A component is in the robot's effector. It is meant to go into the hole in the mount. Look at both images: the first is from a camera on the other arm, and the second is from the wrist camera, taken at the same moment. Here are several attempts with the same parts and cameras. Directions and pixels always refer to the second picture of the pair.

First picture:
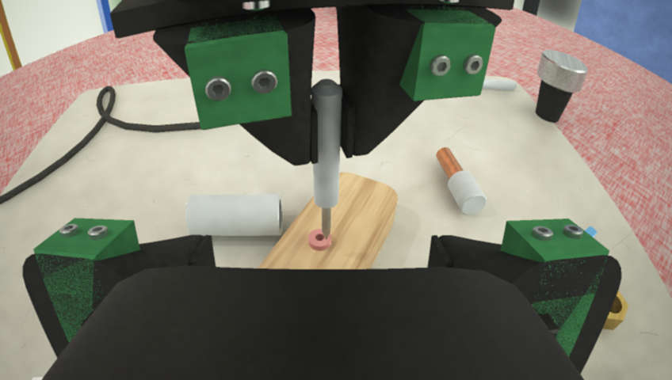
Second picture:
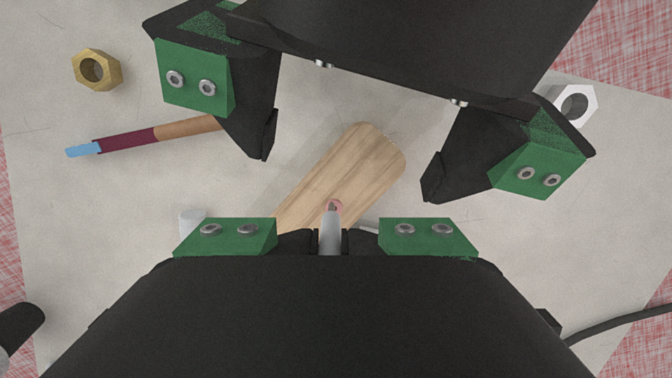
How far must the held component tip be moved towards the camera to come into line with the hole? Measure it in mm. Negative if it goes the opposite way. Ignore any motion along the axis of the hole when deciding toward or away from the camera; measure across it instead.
-5.8
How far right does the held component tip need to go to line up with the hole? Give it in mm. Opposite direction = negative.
1.1
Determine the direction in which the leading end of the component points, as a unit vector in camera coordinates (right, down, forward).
[0.00, -0.33, 0.94]

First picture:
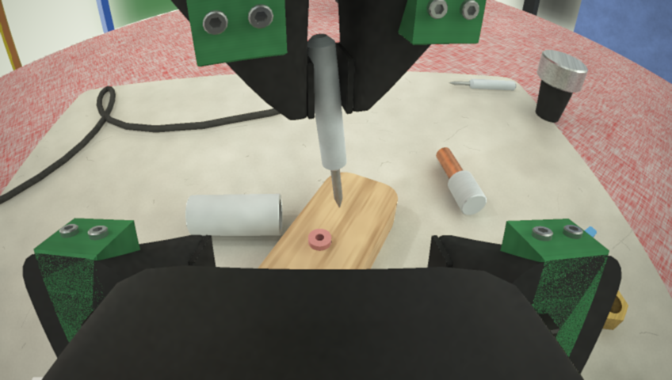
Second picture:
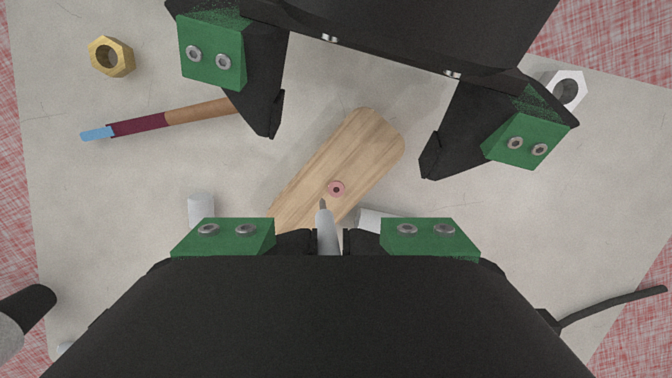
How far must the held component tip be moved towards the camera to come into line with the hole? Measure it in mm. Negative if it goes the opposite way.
-0.9
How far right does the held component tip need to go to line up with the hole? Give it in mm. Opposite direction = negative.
6.9
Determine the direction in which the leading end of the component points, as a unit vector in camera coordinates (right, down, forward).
[-0.10, -0.38, 0.92]
